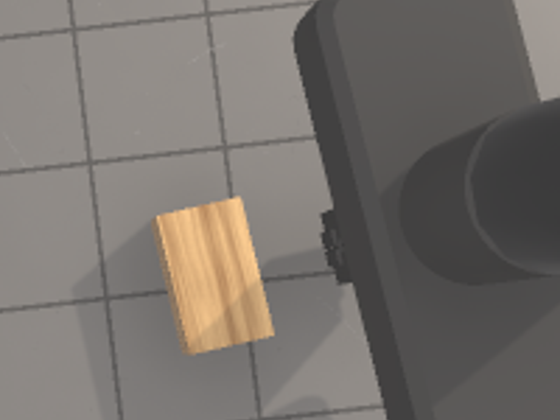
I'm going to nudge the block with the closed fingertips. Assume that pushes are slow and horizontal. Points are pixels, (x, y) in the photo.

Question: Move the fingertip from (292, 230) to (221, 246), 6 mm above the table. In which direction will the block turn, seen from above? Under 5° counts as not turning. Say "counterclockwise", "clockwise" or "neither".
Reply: counterclockwise

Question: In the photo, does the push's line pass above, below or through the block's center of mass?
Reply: Above it

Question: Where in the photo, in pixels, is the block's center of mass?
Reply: (211, 276)

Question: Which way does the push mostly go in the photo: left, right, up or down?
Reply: left
